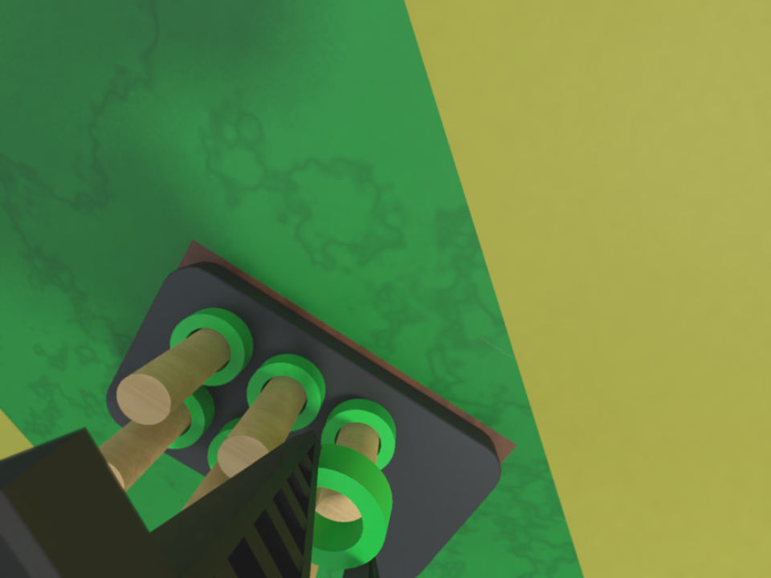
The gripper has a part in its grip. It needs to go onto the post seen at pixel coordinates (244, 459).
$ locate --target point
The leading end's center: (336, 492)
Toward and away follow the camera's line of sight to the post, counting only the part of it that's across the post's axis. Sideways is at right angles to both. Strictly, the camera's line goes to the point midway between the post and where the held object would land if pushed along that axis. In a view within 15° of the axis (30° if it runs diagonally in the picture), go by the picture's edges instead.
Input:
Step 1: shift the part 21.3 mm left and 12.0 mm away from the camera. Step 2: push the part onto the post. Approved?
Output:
Not yet. Swing the part's tail end 5° right and 5° toward the camera, pivoting on its leading end. Then make that move, and push it straight on.
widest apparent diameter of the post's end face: 55 px
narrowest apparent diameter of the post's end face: 46 px
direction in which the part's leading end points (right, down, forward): [0.19, -0.27, 0.94]
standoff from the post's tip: 11.9 mm
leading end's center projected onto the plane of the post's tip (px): (345, 455)
